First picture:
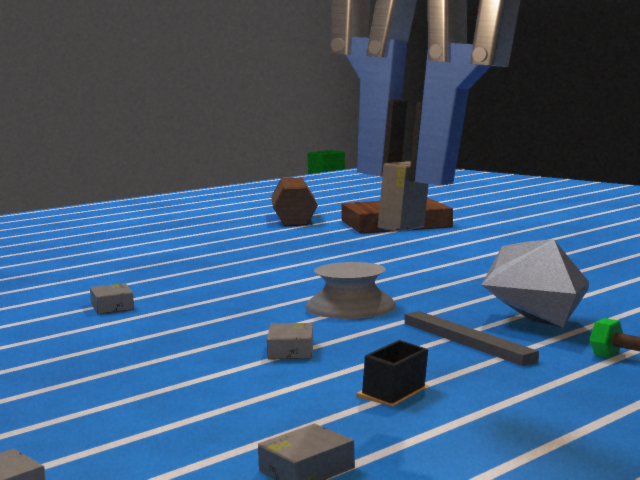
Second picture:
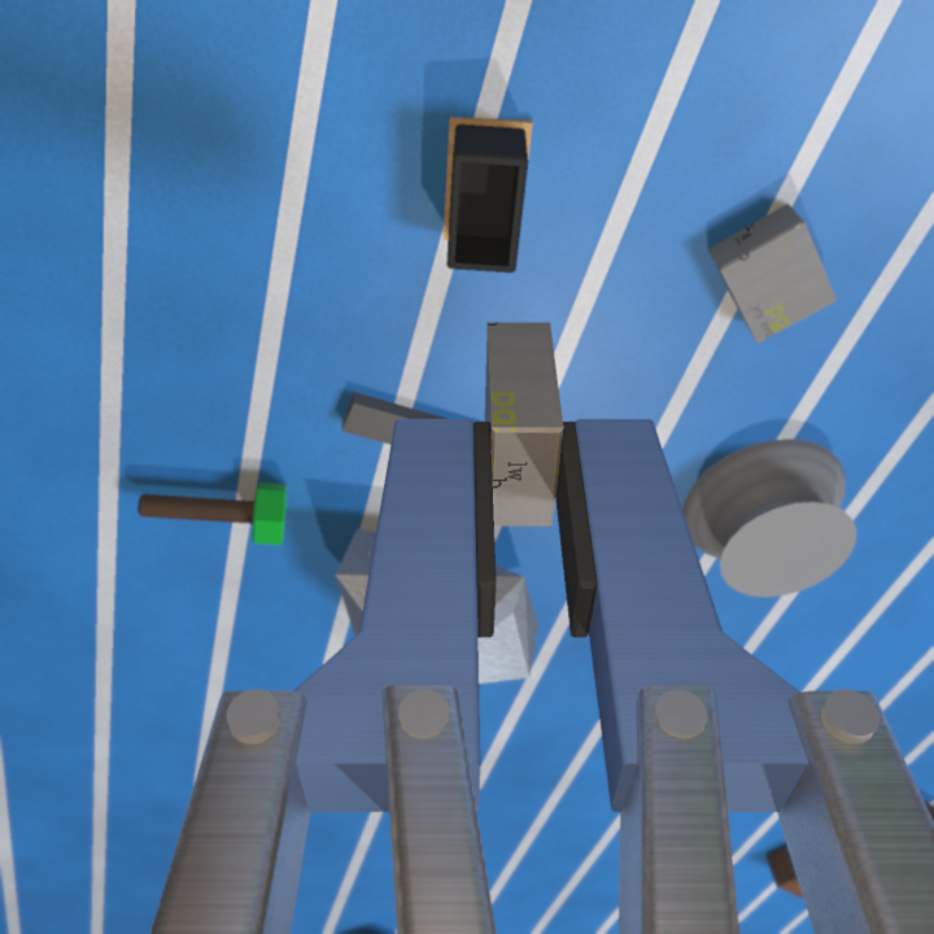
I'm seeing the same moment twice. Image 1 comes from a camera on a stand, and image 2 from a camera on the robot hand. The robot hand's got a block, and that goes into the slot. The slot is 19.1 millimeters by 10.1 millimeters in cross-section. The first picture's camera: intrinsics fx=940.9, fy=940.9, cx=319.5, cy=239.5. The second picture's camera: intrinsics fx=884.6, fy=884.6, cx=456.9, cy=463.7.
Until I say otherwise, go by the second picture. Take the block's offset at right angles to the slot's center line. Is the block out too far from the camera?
Yes
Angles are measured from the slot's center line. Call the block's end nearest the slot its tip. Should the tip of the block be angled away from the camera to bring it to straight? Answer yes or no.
yes
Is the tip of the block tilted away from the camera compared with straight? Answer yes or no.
no
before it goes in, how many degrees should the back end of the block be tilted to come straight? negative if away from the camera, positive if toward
+4°
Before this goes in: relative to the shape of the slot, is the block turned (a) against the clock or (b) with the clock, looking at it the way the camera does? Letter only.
a
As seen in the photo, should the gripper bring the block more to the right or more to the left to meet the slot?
It should bring it more to the left.
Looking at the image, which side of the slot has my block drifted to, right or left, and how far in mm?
Right, 4.2 mm
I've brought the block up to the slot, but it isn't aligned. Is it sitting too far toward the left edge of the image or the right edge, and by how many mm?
The right edge, 4.2 mm
